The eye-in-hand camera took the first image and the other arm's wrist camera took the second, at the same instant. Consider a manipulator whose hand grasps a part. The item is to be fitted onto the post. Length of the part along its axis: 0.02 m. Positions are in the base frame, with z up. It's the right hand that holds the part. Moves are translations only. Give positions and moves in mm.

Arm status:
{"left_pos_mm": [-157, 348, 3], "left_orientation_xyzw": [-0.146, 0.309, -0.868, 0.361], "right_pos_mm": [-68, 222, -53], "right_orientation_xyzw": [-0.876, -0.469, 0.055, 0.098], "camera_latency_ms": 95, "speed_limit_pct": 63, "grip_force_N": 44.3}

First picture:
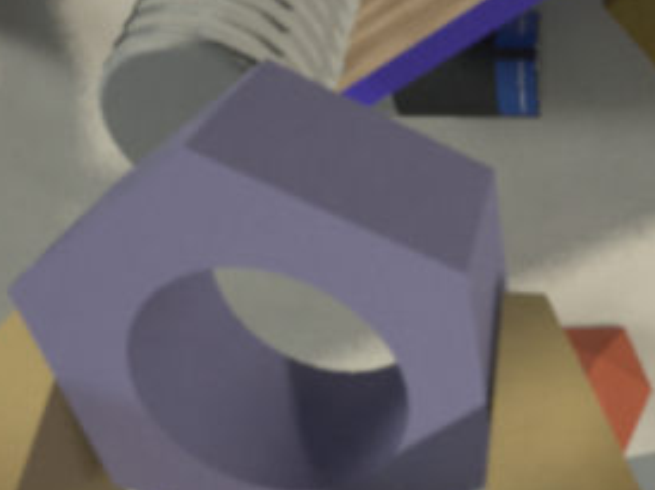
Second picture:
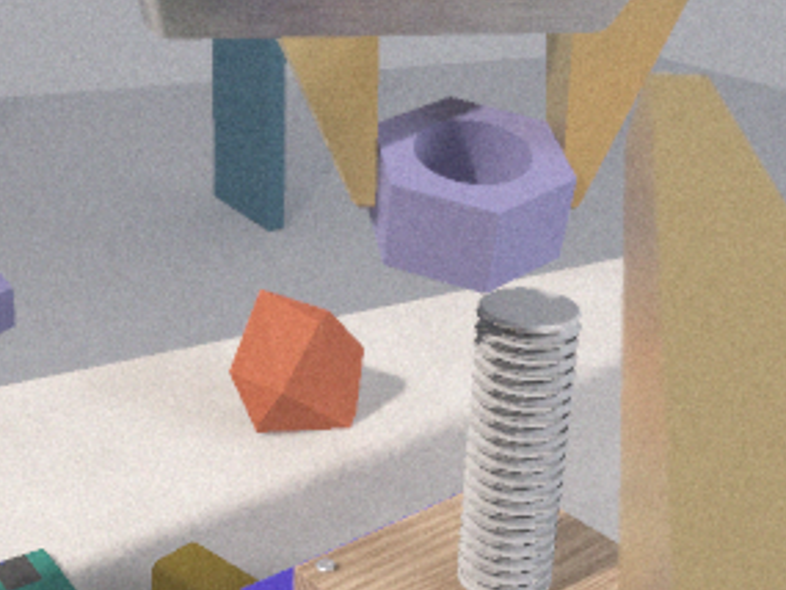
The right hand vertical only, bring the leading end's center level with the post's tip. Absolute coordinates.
[-68, 222, -69]

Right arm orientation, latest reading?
[-0.876, -0.469, 0.055, 0.098]

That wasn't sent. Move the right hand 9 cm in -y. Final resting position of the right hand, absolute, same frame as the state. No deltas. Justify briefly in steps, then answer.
Now at [-68, 222, -53]
Move by [0, -90, 0]
x: -68 + 0 = -68
y: 222 - 90 = 132
z: -53 + 0 = -53
So: [-68, 132, -53]
